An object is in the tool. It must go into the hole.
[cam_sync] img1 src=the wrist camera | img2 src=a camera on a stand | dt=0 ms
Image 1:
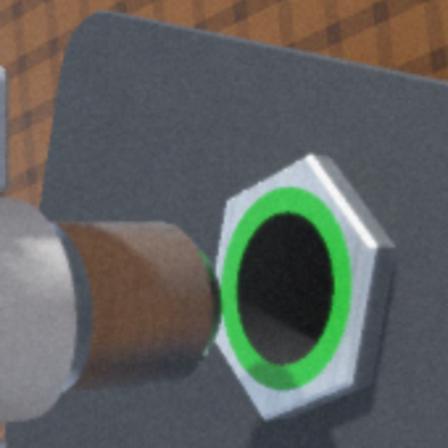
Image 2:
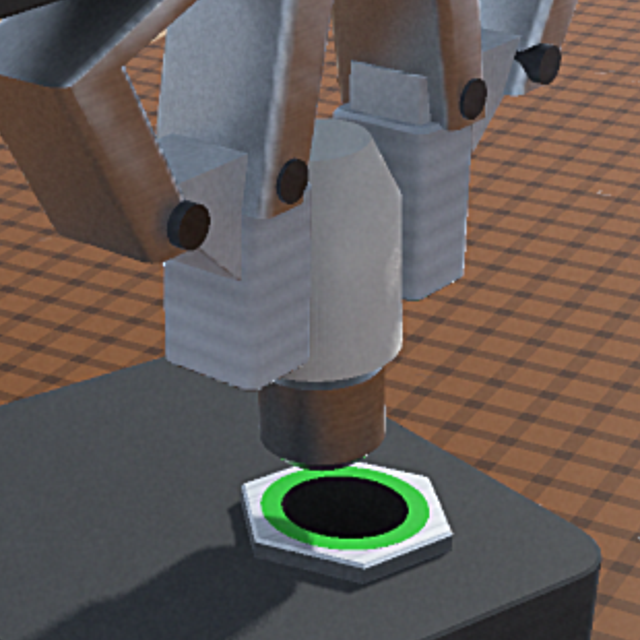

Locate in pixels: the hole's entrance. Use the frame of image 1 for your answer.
(284, 288)

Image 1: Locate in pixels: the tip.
(190, 301)

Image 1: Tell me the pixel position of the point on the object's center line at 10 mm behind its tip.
(70, 307)

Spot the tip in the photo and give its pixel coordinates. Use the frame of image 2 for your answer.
(322, 448)

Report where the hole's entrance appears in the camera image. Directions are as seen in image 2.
(344, 506)

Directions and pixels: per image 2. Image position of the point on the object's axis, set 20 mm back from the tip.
(318, 294)

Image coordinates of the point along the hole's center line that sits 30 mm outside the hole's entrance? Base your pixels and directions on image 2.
(359, 272)

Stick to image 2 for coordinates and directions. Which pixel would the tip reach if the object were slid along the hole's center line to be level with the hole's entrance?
(319, 504)

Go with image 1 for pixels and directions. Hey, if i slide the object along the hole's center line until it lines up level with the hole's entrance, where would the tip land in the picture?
(267, 304)

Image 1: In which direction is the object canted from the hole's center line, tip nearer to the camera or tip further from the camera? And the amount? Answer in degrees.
1 deg nearer

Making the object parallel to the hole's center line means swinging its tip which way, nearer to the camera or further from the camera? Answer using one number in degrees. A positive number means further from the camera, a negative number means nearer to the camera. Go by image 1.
1

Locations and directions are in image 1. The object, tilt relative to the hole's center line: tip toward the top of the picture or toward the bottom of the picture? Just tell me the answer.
Up

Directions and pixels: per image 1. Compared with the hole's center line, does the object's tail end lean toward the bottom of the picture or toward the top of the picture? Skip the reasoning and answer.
Down

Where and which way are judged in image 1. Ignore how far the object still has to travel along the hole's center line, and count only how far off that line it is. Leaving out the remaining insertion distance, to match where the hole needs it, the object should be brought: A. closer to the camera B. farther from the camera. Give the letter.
A

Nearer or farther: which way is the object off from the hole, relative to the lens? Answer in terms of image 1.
Farther

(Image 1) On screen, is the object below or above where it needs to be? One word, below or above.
below

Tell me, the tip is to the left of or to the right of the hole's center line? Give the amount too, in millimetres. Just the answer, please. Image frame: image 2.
2.9 mm left

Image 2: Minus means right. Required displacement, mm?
-2.9 mm
